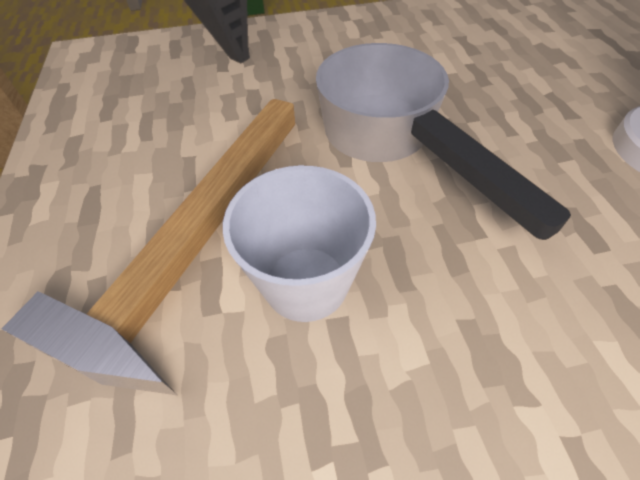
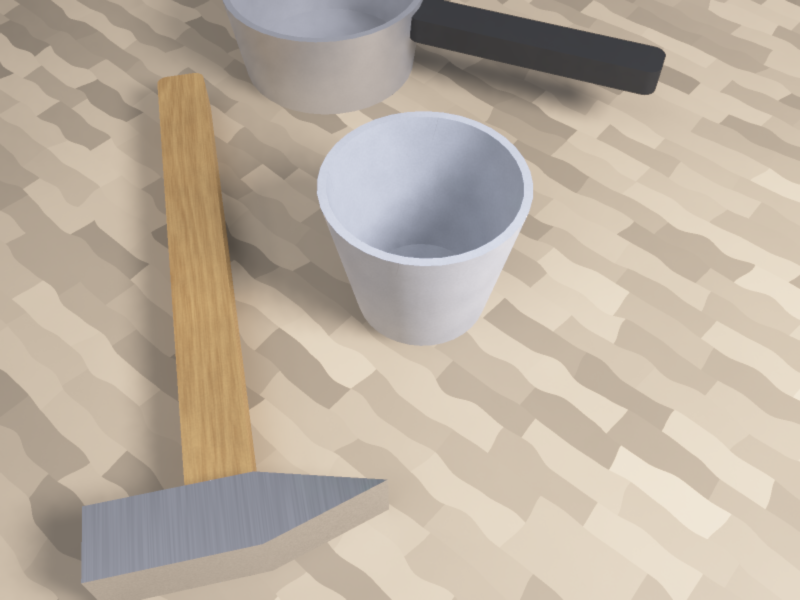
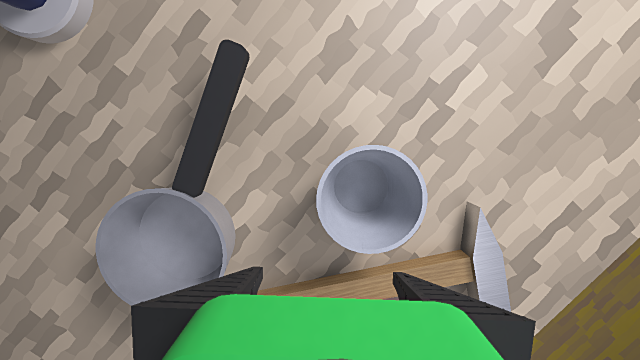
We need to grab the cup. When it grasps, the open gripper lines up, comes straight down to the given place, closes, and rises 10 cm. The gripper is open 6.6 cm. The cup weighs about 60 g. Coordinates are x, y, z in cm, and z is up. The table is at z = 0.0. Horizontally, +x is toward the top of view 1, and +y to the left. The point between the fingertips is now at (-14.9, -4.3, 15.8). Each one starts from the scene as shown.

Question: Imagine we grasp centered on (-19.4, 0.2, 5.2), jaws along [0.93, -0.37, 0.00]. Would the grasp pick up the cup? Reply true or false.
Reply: false

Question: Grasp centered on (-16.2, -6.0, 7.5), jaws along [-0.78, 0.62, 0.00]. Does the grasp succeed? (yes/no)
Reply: no

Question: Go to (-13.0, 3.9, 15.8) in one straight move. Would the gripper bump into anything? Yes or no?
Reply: No

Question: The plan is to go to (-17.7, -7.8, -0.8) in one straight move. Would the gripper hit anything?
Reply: Yes

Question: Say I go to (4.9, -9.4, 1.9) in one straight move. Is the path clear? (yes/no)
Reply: no

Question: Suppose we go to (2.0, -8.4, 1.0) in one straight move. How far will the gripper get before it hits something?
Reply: About 17.2 cm
